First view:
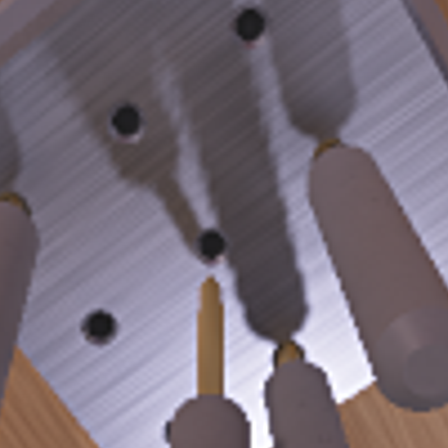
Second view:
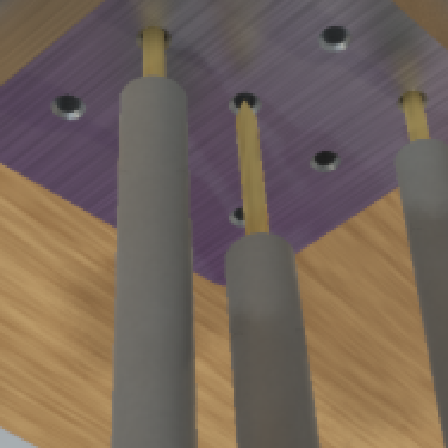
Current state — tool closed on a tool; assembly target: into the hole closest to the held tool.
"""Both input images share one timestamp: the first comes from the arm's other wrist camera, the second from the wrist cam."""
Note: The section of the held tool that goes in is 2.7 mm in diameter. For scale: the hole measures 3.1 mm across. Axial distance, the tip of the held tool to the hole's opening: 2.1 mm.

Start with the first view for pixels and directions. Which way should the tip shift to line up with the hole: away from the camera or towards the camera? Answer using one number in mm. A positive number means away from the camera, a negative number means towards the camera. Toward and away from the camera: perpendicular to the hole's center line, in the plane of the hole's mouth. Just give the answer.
-2.5

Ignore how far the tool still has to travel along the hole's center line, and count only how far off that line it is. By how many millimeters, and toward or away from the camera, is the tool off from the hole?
2.5 mm away from the camera.

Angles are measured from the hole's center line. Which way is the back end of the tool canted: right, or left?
It's canted left.

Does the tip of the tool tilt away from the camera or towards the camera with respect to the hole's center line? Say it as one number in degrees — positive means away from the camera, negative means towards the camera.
-9
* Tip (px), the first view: [210, 275]
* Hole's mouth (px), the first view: [212, 246]
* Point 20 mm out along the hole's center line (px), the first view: [219, 304]
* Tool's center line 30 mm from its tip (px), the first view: [210, 421]
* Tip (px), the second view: [244, 101]
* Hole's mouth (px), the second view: [245, 104]
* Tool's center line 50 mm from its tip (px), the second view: [272, 385]
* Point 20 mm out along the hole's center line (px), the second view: [253, 218]
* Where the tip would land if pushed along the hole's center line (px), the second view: [243, 90]
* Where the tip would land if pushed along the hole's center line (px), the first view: [210, 269]

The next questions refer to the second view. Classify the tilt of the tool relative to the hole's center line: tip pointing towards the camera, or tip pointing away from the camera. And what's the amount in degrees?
Away, 10°

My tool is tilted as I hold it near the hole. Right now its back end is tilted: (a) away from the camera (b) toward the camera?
b
